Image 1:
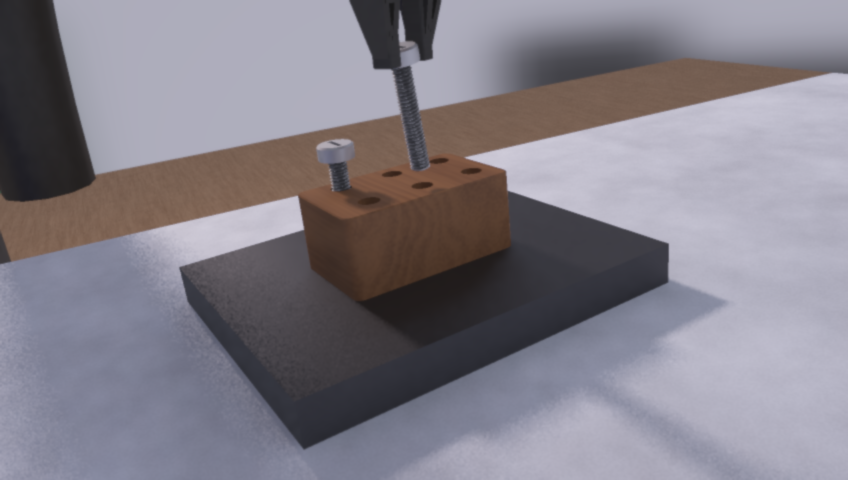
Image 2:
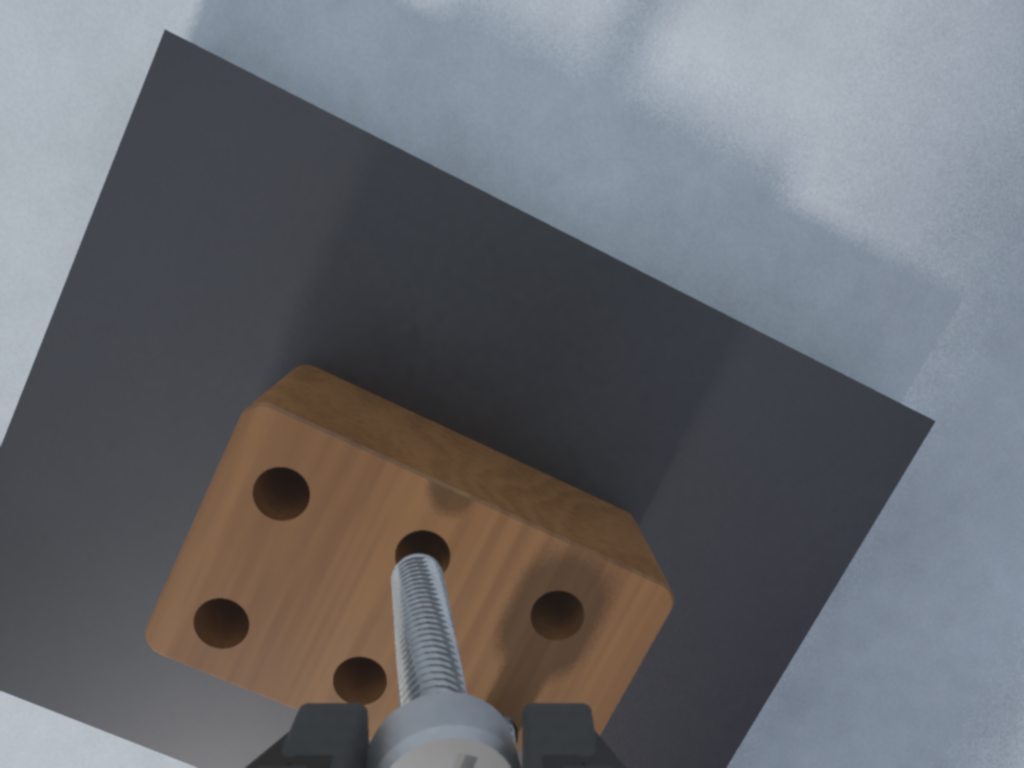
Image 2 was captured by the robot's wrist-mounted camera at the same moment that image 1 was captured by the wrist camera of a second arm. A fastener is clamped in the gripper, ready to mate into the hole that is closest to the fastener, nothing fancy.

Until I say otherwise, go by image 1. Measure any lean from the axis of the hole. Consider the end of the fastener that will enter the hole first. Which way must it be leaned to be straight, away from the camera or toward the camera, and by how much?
Toward the camera, 5.8°
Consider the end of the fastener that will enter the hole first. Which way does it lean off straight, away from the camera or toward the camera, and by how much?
Away from the camera, 5.8°
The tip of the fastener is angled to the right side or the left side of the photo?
It is angled to the right side.
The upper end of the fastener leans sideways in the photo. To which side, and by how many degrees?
Left, 4.5°
